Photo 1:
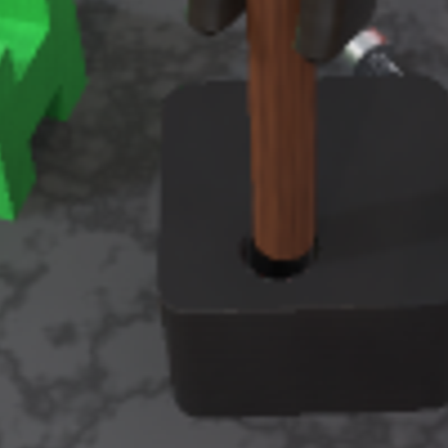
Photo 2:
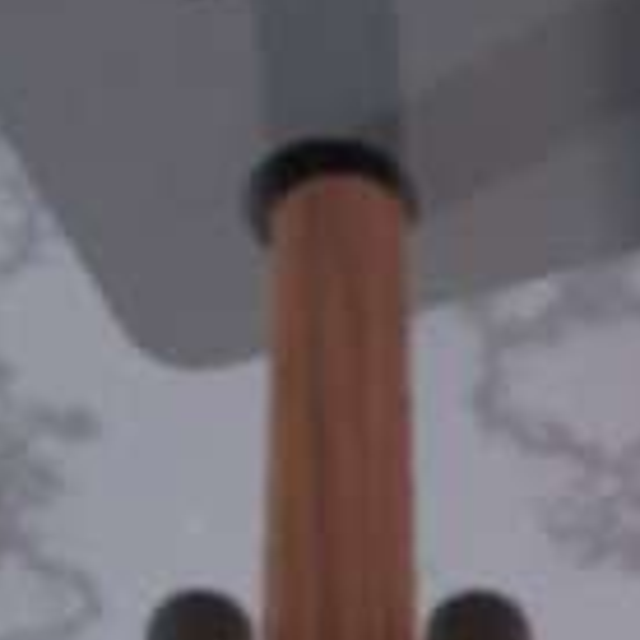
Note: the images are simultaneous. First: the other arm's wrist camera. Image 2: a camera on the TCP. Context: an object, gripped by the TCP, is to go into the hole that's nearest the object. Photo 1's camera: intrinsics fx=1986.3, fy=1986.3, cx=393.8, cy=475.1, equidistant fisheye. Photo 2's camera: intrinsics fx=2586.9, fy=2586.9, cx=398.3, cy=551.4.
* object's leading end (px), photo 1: (284, 236)
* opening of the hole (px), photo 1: (279, 249)
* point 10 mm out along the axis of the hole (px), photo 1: (276, 208)
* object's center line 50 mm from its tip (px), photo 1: (281, 12)
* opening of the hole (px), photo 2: (330, 204)
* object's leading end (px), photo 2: (340, 229)
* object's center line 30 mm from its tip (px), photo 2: (339, 526)
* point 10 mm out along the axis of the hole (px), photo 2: (325, 293)
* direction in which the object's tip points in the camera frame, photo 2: [-0.01, -0.72, 0.70]
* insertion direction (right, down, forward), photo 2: [0.02, -0.71, 0.70]
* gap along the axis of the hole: 3.2 mm
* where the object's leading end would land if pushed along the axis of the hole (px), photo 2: (341, 201)
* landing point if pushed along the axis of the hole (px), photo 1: (285, 248)

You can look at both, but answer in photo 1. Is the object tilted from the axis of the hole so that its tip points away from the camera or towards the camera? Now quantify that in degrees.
away, 1°

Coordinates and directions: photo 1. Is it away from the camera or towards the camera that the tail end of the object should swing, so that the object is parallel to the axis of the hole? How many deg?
away, 1°

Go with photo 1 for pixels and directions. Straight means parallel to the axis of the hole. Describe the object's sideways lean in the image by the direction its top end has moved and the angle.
Right, 2°

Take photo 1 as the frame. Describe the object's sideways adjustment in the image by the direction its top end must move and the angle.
Left, 2°
